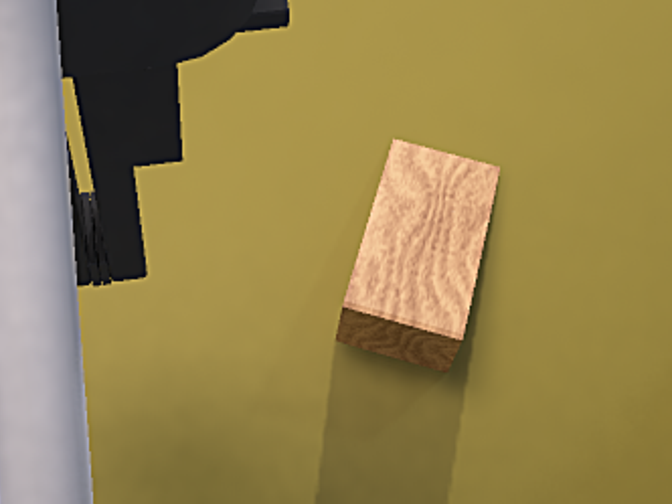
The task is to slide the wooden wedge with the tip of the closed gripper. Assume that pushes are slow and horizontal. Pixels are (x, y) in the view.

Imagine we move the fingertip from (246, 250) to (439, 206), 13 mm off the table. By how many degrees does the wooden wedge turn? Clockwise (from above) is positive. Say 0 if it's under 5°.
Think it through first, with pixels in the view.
In the view, it goes mostly right.
The center of mass is at (415, 269).
The push's line passes above the center of mass.
Pushing right, above the center of mass, turns it clockwise.
Answer: 44
